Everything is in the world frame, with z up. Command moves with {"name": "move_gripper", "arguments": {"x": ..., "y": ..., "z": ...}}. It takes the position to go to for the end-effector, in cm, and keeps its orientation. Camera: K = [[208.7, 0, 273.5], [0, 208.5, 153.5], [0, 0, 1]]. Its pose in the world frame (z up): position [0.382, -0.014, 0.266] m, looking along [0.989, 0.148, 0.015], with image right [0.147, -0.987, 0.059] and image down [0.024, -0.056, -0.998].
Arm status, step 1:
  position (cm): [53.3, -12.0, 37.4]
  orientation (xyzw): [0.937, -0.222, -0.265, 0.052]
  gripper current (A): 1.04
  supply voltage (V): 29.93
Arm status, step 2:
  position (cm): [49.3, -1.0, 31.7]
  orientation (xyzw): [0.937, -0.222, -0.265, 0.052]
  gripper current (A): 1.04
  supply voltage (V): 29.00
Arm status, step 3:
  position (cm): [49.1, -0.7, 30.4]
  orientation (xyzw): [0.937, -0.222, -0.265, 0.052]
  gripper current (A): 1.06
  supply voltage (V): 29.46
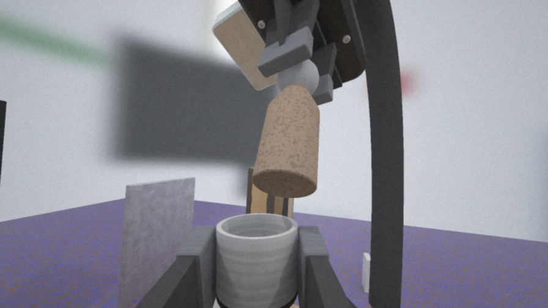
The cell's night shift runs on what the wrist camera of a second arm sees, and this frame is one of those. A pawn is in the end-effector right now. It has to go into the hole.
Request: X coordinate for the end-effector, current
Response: 49.1

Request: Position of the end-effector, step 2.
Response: [49.3, -1.0, 31.7]

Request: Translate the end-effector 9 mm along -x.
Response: {"name": "move_gripper", "arguments": {"x": 48.2, "y": -0.7, "z": 30.4}}

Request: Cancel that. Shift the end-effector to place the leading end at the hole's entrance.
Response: {"name": "move_gripper", "arguments": {"x": 48.9, "y": 0.2, "z": 29.0}}
